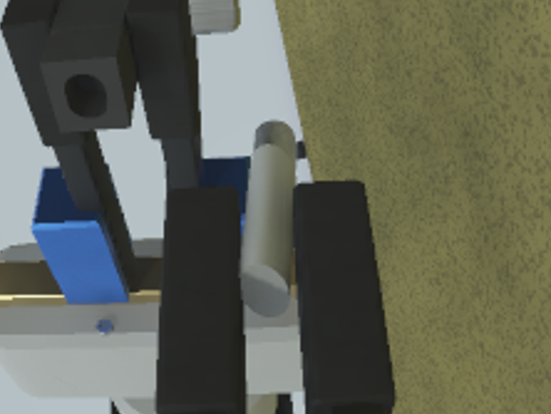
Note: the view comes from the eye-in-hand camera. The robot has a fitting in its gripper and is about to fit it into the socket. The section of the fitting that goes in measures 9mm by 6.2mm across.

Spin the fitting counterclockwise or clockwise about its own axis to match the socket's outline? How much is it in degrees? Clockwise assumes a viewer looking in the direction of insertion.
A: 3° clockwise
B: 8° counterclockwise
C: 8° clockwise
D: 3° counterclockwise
C
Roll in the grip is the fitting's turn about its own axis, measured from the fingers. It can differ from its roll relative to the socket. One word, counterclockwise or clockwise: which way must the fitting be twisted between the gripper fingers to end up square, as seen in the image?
clockwise
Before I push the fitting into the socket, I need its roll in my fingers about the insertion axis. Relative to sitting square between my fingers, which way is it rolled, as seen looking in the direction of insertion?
Counterclockwise
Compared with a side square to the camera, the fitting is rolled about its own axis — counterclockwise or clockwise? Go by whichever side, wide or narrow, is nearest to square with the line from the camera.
Counterclockwise
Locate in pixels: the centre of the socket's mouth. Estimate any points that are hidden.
x=86, y=96
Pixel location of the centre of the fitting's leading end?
x=276, y=140
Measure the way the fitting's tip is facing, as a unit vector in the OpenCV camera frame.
[0.05, -0.77, 0.64]
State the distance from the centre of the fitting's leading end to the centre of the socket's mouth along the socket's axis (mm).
11.2
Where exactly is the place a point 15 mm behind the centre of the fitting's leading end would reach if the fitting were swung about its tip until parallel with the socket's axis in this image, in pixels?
x=280, y=213
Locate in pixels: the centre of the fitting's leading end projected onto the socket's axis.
x=76, y=142
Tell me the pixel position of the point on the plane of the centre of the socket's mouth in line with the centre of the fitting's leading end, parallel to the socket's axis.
x=273, y=94
